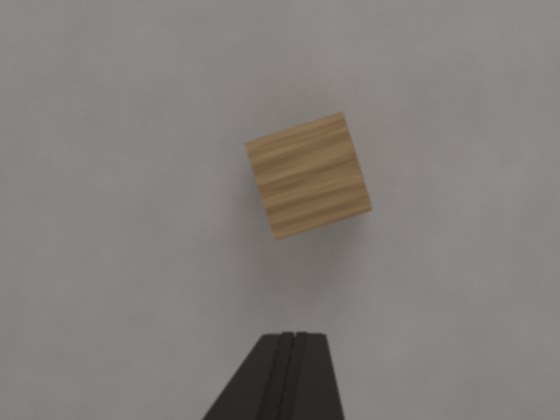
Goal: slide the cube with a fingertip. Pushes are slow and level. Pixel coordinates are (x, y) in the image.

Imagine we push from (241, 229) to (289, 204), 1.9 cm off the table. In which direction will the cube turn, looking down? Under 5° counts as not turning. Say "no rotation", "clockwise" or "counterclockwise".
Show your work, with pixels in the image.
In the image, it goes mostly right.
The center of mass is at (311, 171).
The push's line passes below the center of mass.
Pushing right, below the center of mass, turns it counterclockwise.
Answer: counterclockwise
